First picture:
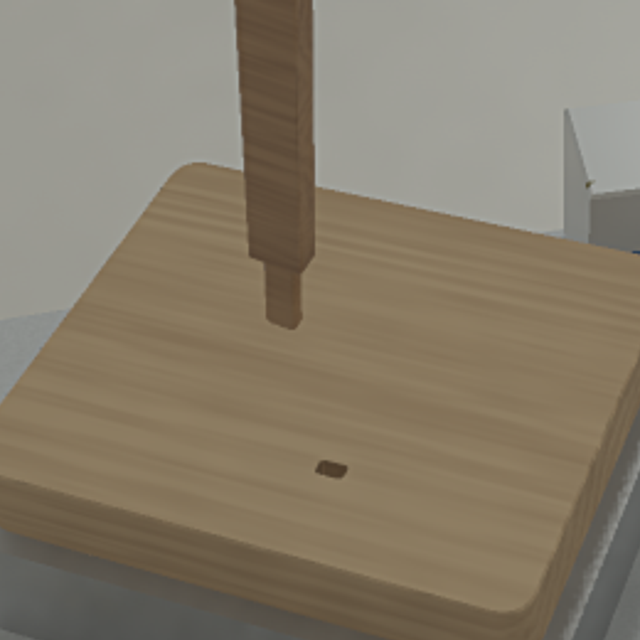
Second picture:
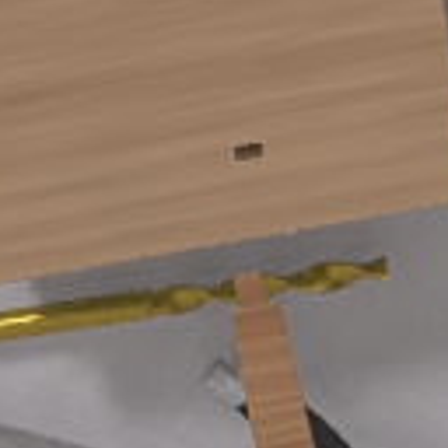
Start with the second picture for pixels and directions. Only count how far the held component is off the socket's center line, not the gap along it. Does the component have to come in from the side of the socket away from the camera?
Yes
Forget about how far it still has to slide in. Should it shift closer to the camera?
Yes
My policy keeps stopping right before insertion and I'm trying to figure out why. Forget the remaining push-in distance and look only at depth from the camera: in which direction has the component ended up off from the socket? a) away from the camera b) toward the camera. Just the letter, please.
a
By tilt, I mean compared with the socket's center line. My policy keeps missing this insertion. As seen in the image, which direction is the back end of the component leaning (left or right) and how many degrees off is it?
Right, 6.9 degrees
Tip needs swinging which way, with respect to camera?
Toward the camera.
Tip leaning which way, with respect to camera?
Away from the camera.
